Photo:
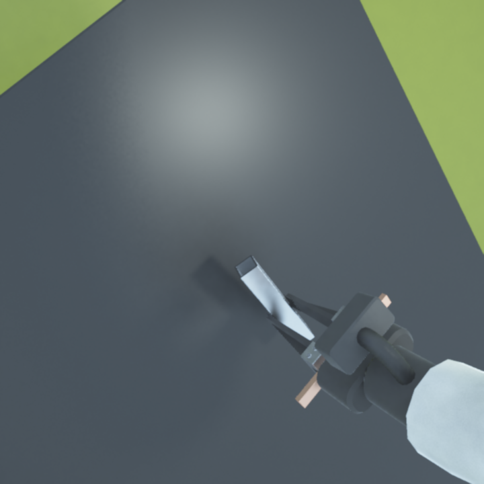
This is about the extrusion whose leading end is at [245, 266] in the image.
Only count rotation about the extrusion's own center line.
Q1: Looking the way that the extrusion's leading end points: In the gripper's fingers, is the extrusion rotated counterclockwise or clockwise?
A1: counterclockwise

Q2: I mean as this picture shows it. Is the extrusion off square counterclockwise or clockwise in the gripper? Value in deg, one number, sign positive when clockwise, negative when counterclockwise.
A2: 19.2

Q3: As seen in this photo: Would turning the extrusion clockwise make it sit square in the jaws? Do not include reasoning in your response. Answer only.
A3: no
